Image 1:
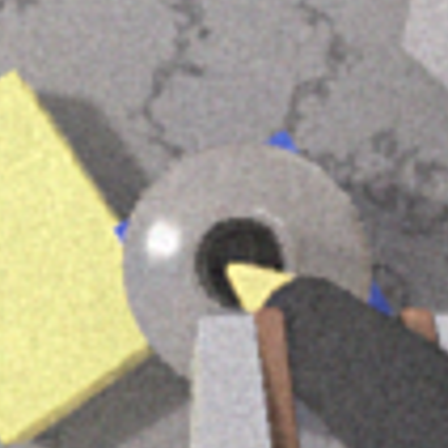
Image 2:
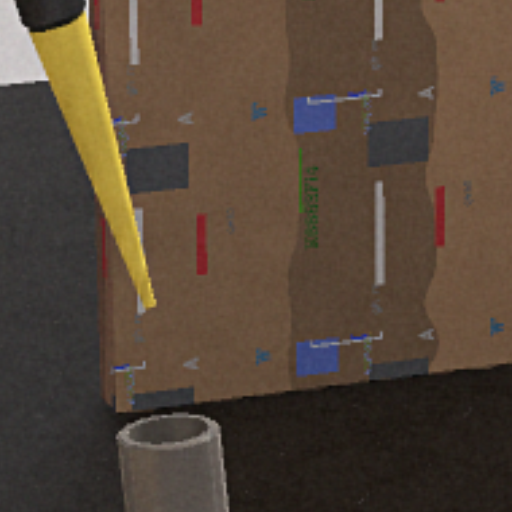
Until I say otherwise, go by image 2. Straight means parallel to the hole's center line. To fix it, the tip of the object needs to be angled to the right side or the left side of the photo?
It needs to be angled to the left side.
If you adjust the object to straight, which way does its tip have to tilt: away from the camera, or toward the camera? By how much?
Toward the camera, 3 degrees
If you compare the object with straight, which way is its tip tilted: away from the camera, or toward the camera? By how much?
Away from the camera, 3 degrees
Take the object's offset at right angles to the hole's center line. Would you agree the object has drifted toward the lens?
No
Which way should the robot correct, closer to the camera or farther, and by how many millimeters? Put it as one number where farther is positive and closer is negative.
-0.8 mm
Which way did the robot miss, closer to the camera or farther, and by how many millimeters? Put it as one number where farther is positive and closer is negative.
+0.8 mm
